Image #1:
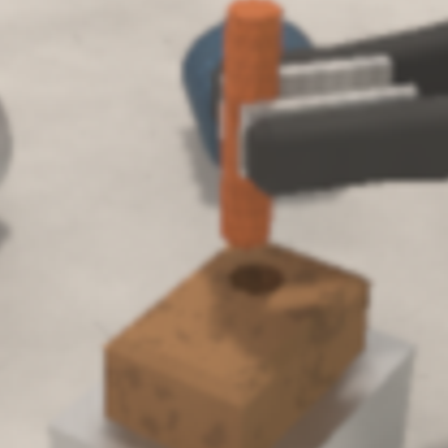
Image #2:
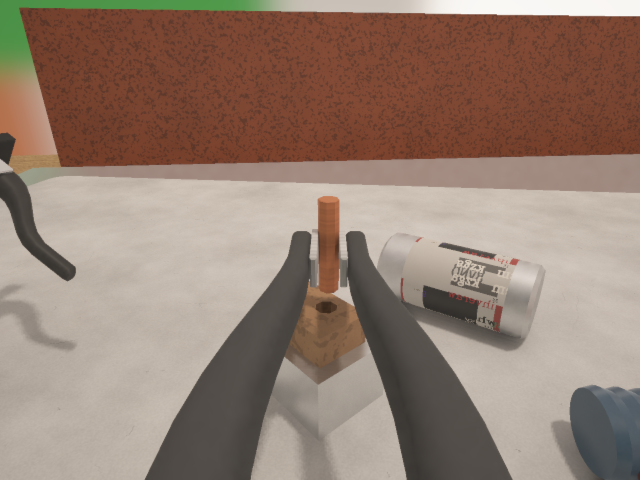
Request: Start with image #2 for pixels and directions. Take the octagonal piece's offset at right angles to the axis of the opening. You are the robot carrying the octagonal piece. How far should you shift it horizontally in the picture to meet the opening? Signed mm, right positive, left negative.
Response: -0.9 mm

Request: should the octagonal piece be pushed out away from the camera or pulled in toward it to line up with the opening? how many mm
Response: pulled in toward the camera, 1.7 mm
